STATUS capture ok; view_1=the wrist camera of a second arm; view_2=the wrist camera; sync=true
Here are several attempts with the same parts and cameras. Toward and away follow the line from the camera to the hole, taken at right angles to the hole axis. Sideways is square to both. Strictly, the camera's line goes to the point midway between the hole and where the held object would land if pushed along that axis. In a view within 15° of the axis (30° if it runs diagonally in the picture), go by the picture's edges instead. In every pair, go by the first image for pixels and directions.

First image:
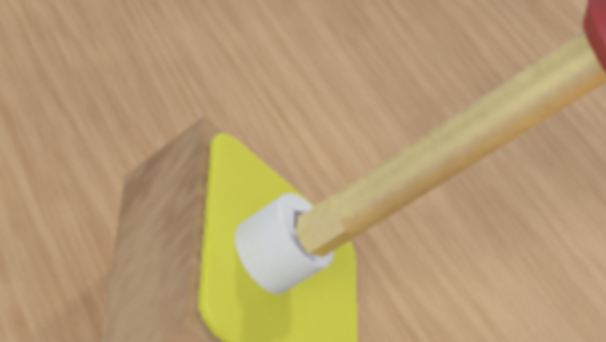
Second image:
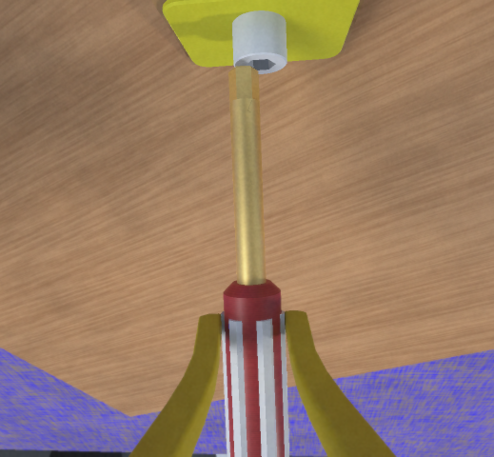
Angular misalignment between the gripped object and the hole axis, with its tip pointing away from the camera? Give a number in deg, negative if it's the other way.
0.0
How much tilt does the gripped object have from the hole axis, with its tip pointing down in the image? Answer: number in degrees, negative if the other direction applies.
0.0
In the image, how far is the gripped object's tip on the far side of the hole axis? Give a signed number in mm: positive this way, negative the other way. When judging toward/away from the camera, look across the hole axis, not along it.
-5.3

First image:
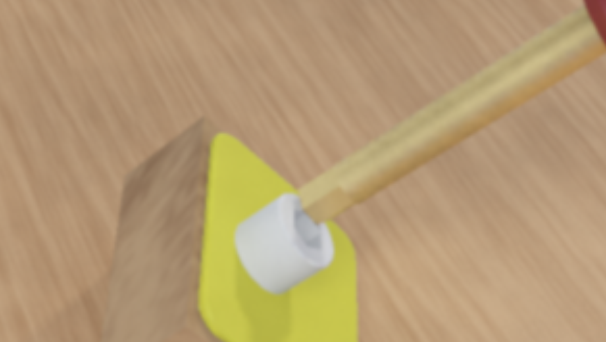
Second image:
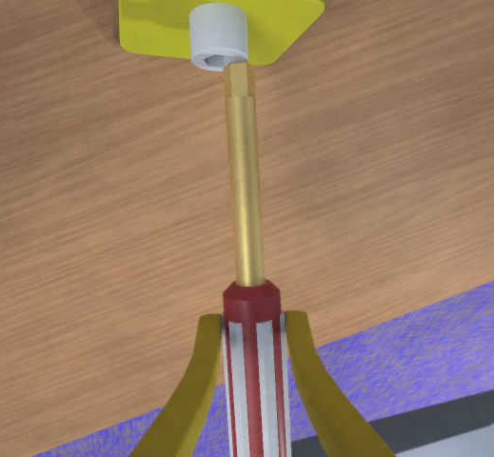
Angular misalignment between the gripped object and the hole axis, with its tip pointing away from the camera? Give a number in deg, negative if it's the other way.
-3.1
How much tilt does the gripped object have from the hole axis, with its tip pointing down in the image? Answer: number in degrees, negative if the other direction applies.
-1.0
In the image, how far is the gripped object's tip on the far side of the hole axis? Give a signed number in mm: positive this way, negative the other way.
4.5

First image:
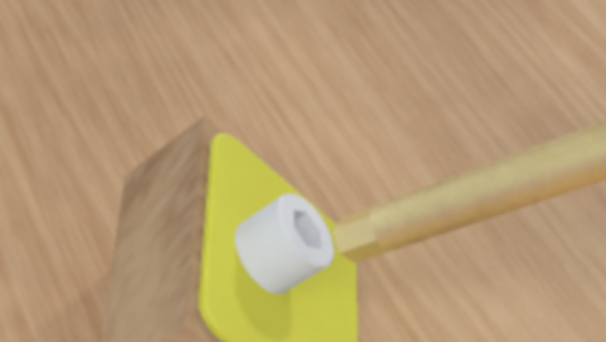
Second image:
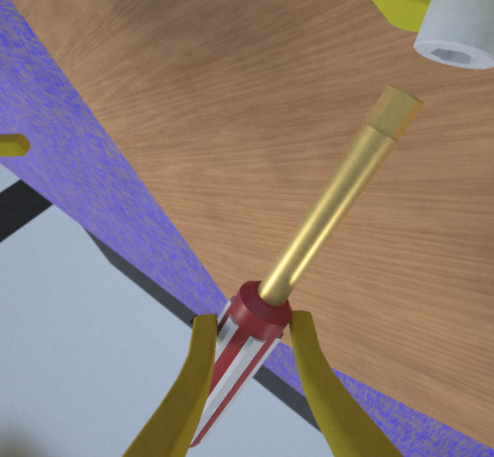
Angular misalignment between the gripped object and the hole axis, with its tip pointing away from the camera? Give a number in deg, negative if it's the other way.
10.8
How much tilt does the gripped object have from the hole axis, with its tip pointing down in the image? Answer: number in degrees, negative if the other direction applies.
-9.9
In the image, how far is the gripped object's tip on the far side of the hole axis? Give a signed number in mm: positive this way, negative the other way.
-4.3

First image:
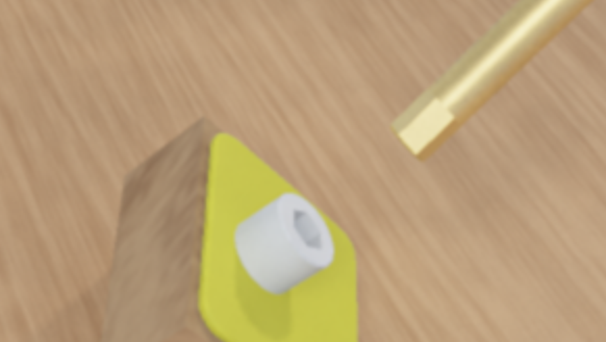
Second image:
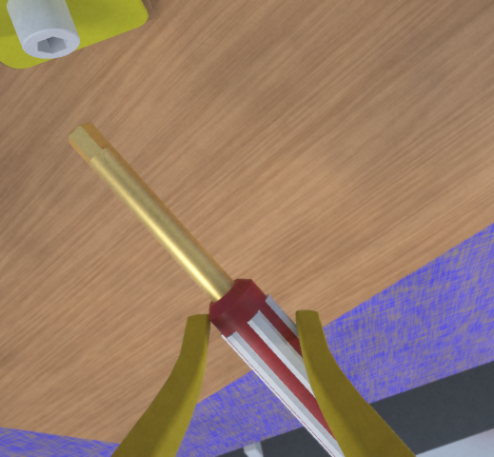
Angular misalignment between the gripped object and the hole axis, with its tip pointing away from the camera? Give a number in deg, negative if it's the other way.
-18.4
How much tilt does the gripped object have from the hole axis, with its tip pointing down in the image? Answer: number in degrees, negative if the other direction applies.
11.0
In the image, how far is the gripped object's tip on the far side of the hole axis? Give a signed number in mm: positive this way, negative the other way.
-3.0
